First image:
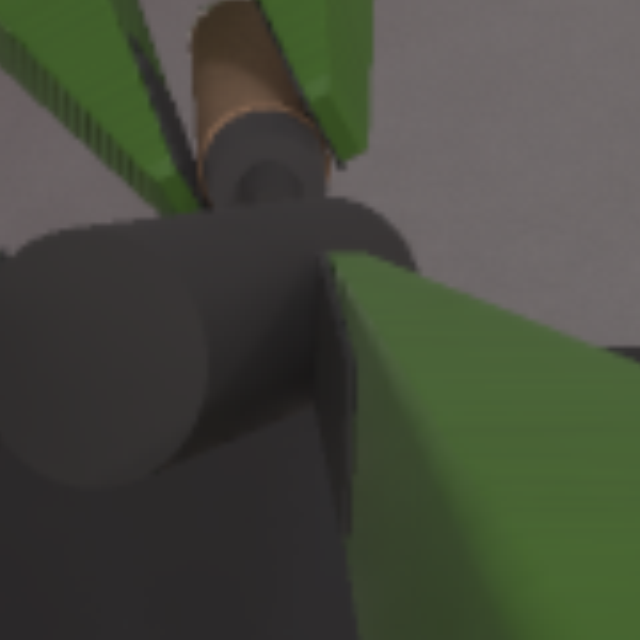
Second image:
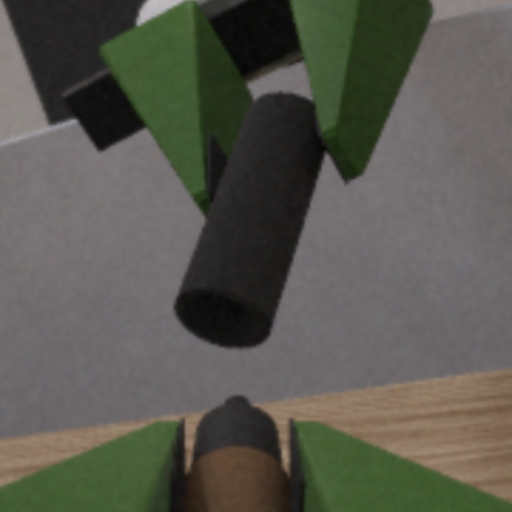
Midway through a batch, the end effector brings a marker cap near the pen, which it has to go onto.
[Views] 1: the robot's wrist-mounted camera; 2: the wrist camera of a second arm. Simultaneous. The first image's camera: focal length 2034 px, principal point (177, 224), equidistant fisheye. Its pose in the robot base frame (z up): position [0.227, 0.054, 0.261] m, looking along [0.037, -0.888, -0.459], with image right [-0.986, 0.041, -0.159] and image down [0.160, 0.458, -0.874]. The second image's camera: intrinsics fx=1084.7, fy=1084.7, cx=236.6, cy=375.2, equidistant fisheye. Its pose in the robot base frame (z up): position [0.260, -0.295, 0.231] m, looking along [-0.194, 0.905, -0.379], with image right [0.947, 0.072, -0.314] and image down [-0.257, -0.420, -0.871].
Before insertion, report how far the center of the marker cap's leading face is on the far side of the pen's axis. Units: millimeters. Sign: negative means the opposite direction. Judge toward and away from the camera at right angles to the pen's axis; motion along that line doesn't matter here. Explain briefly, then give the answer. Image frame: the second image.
The second image: leading end at (221, 320), pen at (237, 405)
The first image: leading end at (328, 294), pen at (272, 207)
Let g be the gap along the axis, d the offset away from the second image's camera, and s the offset to the right in the second image
s ≈ -2.8 mm
In the second image it looks 15.6 mm out along the axis: 0.62 g - 0.78 d - 0.01 s = 15.6
In the first image it looks 9.0 mm out along the axis: 0.25 g + 0.93 d + 0.29 s = 9.0
Solving: g = 28.7 mm, d = 2.8 mm
Answer: 2.8
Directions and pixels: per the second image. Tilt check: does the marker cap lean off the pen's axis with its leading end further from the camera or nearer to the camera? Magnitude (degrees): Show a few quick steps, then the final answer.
Leading end at (221, 320)
50 mm back along its center line: (286, 132)
If it were straight, that would be at (224, 193)
The difference has a component of 72.1 px nearer to the camera
At about 4.14 px/mm, that's 72.1 / 4.14 = 17.4 mm
Its back end leans asin(17.4 / 50) = 20° that way, so its leading end points further from the camera
Answer: 20 deg further
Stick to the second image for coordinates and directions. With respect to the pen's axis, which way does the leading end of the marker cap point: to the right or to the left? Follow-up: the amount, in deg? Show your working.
Leading end at (221, 320)
50 mm back along its center line: (286, 132)
If it were straight, that would be at (224, 193)
The difference has a component of 60.0 px to the right
At about 4.63 px/mm, that's 60.0 / 4.63 = 13.0 mm
Its back end leans asin(13.0 / 50) = 15° that way, so its leading end points to the left
Answer: 15 deg left
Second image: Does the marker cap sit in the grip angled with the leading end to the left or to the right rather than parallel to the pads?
left
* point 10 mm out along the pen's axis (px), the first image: (277, 231)
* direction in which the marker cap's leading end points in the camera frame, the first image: [0.39, -0.05, 0.92]
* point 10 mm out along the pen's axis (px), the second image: (237, 368)
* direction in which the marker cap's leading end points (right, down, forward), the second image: [-0.26, 0.82, -0.51]
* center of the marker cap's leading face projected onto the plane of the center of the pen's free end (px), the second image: (219, 419)
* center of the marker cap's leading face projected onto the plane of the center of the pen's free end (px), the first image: (307, 218)
